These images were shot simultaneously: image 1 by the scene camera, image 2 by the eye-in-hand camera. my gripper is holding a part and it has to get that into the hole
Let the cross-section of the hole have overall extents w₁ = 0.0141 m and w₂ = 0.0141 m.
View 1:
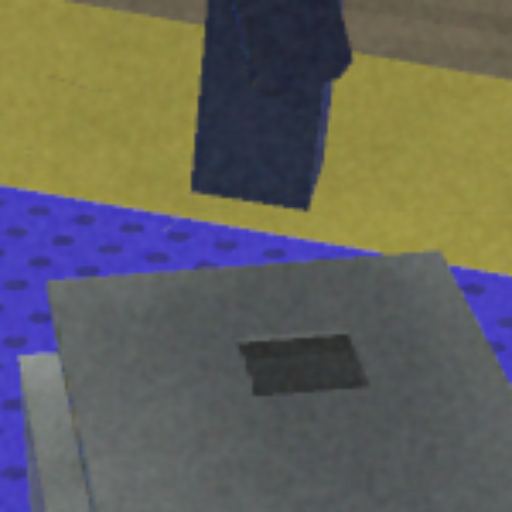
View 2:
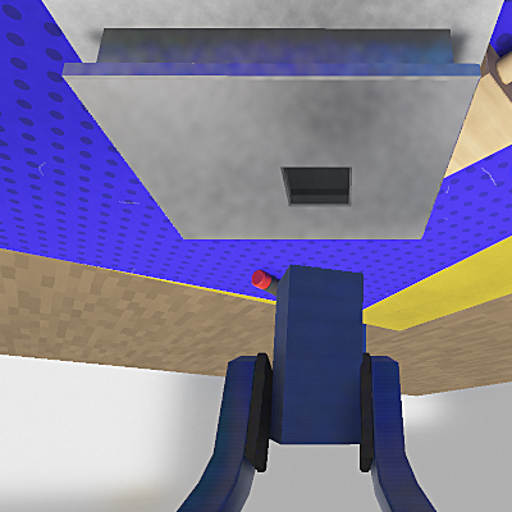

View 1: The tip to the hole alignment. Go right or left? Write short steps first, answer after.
Tip at (258, 177), hole at (304, 361)
Gap along the axis ≈ 24.7 mm
Pushed straight in, it lands at (258, 362)
Its miss has a component of 45.4 px left
Scale that way ≈ 8.05 px/mm
Offset = 45.4 / 8.05 = 5.6 mm
=> right

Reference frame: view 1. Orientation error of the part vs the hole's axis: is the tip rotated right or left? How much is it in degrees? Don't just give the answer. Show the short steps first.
Tip at (258, 177)
10 mm back along its center line: (266, 96)
If it were straight, that would be at (257, 96)
The difference has a component of 9.0 px right
At about 8.7 px/mm, that's 9.0 / 8.7 = 1.0 mm
Its rear end leans asin(1.0 / 10) = 6° that way, so its tip points left
=> left, 6 degrees

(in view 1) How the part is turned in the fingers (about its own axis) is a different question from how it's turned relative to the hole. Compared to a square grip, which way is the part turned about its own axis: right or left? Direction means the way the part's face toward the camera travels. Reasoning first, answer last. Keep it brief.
Across its tip, its midline runs from (200, 167) to (315, 186)
Square in the fingers, that would run from (200, 175) to (315, 178)
So it's rolled about 18° left
=> left

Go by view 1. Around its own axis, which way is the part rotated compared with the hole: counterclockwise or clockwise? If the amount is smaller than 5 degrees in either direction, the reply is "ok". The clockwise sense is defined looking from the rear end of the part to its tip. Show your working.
Across its tip, its midline runs from (200, 167) to (315, 186)
Matched to the hole, that would run from (200, 175) to (315, 178)
So it's rolled about 18° clockwise
=> clockwise

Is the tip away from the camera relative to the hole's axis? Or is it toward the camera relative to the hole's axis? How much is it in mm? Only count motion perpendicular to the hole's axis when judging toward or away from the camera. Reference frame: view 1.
toward, 0.4 mm
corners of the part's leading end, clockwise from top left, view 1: (210, 144), (323, 163), (308, 211), (190, 192)
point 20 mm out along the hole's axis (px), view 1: (305, 213)
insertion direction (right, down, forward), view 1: [-0.01, 0.80, 0.60]
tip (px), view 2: (318, 279)
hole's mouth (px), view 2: (318, 188)
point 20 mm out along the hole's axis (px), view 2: (316, 269)
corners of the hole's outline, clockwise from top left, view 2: (283, 168), (349, 168), (349, 205), (290, 205)
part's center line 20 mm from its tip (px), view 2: (314, 382)
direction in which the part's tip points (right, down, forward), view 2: [0.02, -0.98, 0.20]
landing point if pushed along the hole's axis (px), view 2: (319, 172)
